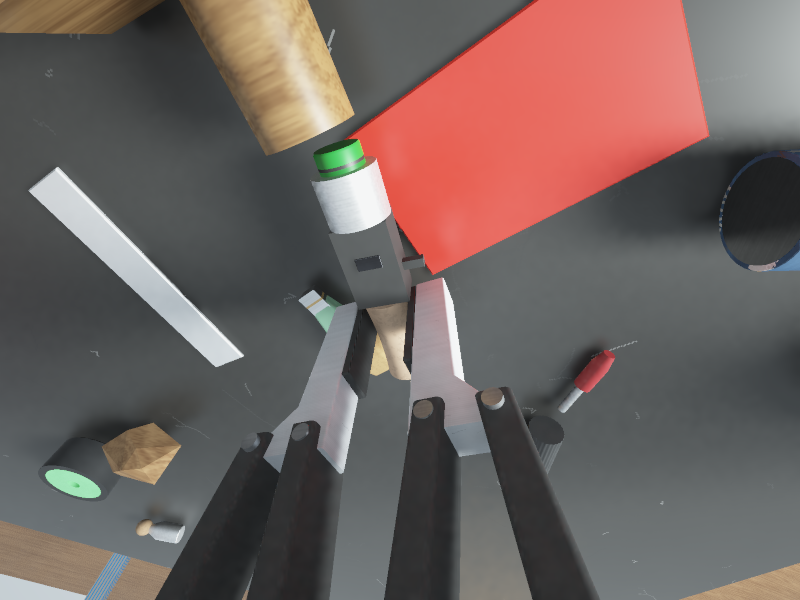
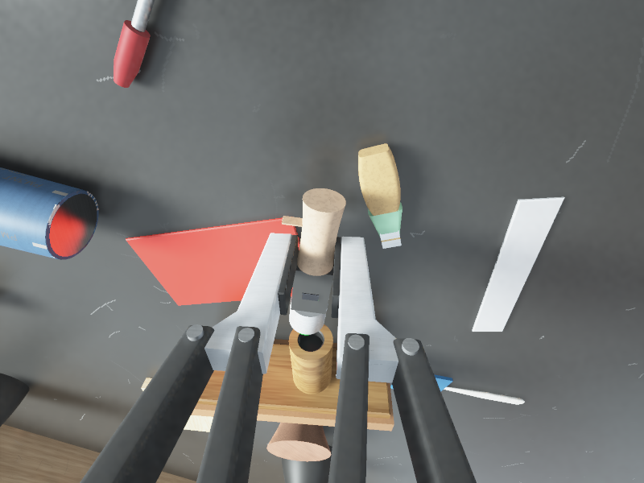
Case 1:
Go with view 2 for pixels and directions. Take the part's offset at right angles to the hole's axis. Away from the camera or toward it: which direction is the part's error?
Away from the camera.
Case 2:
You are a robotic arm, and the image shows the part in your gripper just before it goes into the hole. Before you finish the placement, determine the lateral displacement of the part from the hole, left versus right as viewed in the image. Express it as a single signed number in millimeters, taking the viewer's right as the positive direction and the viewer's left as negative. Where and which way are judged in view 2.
-2 mm
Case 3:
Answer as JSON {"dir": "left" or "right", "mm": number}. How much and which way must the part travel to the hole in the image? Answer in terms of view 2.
{"dir": "right", "mm": 2}
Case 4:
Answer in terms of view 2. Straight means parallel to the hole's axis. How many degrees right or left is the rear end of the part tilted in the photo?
7° right.
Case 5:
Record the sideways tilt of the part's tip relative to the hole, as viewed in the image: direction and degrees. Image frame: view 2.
Left, 7°
